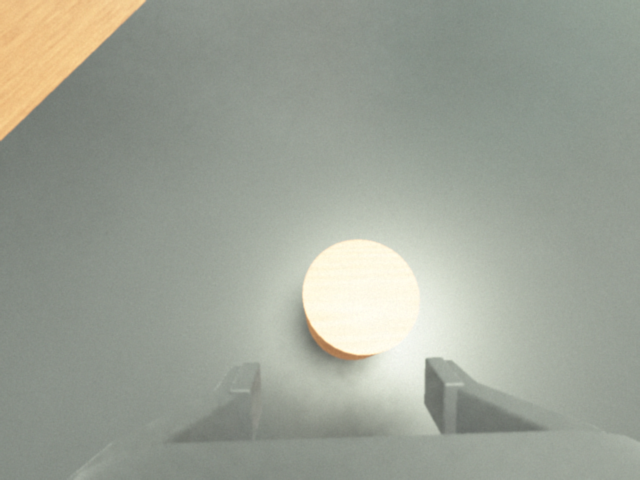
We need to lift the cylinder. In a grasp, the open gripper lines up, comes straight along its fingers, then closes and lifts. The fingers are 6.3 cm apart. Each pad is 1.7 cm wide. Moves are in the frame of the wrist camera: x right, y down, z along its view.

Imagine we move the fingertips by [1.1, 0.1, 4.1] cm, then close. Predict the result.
It slips out as the fingers close.
